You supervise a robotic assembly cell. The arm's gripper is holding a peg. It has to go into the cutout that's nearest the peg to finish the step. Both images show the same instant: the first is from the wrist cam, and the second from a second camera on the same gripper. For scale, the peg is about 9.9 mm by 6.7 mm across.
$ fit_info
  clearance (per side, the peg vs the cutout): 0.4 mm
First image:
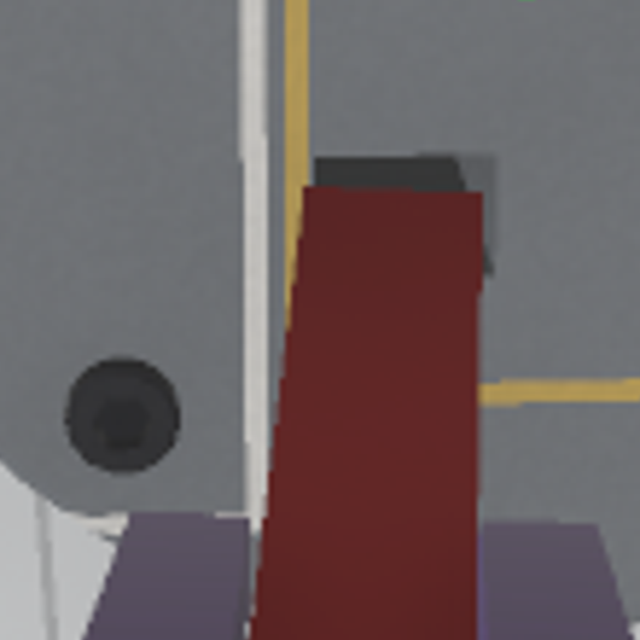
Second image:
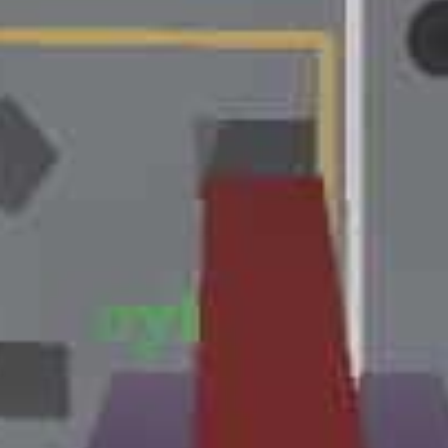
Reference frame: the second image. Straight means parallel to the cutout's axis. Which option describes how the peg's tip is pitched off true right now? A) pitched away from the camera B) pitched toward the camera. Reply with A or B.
A
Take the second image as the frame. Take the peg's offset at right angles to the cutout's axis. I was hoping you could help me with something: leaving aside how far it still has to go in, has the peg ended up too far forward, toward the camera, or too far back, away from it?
back
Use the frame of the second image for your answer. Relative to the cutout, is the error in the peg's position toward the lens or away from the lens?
Away from the lens
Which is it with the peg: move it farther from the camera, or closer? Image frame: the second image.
Move it closer to the camera, 1 mm.
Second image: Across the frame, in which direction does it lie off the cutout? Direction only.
right
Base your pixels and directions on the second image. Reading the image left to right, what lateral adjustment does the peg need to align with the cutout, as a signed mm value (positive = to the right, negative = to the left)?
-2 mm
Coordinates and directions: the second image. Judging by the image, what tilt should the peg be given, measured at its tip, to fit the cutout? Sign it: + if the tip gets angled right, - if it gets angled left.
5°
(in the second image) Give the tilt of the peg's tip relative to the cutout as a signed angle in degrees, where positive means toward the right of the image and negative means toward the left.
-5°
